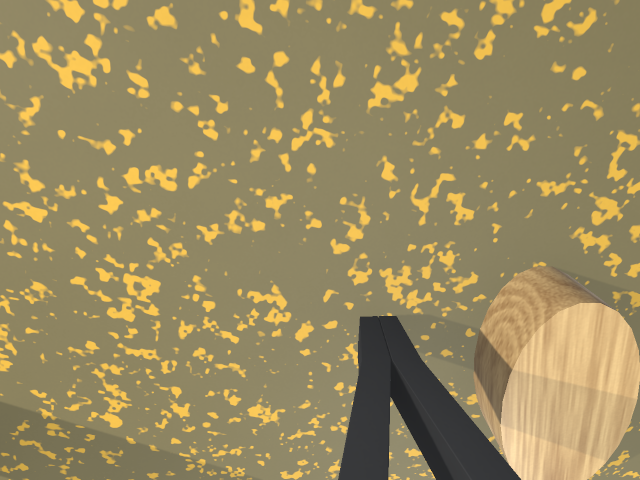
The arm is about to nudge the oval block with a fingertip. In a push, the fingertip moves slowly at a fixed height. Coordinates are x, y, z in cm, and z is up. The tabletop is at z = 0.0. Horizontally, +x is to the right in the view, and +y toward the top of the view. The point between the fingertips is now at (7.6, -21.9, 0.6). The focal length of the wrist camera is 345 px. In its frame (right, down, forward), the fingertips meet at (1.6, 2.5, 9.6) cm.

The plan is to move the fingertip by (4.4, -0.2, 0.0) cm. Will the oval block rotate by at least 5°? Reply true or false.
true

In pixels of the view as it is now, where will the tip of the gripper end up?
(531, 334)

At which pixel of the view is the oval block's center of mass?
(548, 388)

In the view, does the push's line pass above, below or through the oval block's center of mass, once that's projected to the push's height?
Above it
